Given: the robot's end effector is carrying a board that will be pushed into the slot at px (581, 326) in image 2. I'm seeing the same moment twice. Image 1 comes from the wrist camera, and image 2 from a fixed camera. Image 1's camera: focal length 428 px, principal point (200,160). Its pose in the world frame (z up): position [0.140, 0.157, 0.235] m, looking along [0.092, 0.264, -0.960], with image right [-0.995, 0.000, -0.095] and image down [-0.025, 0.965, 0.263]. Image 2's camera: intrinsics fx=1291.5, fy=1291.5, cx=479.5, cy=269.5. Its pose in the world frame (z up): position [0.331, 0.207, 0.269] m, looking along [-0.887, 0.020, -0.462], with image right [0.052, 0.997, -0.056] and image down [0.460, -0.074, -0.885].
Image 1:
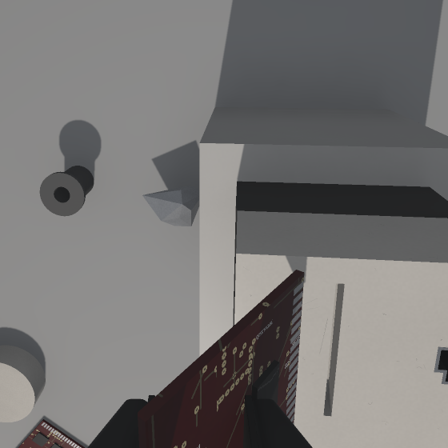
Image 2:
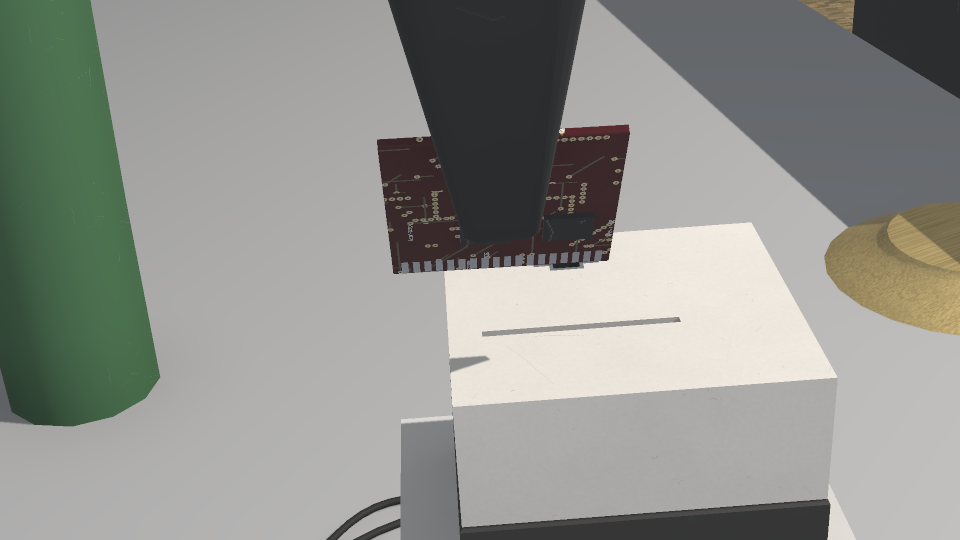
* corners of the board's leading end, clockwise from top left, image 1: (296,269), (304,272), (293,438), (286,434)
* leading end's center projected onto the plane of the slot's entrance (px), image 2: (506,367)
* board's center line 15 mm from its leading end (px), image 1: (253,410)
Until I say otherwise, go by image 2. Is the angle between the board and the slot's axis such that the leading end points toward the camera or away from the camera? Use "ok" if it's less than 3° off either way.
away
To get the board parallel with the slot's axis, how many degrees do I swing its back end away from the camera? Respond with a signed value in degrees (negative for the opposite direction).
33.1
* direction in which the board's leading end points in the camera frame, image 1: [0.63, -0.22, 0.75]
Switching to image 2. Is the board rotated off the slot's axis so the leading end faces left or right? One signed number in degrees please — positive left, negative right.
3.3
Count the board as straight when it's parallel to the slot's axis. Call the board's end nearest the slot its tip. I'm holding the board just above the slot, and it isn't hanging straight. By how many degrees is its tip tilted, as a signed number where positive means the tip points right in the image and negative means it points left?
-3.3°
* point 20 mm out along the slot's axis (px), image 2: (579,234)
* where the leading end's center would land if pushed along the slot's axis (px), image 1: (284,295)
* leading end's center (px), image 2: (500,263)
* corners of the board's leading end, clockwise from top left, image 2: (393,266), (607,253), (608,261), (393,274)
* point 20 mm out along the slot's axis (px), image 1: (353,421)
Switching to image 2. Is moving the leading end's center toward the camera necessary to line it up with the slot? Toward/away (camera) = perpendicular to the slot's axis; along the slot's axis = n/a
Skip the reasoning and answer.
no
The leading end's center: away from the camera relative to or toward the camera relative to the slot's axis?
toward
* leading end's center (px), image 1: (294,358)
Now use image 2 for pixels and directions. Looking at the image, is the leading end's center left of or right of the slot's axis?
left
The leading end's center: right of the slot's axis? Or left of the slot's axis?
left
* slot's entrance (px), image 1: (333,352)
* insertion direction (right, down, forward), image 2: [0.06, 0.89, 0.46]
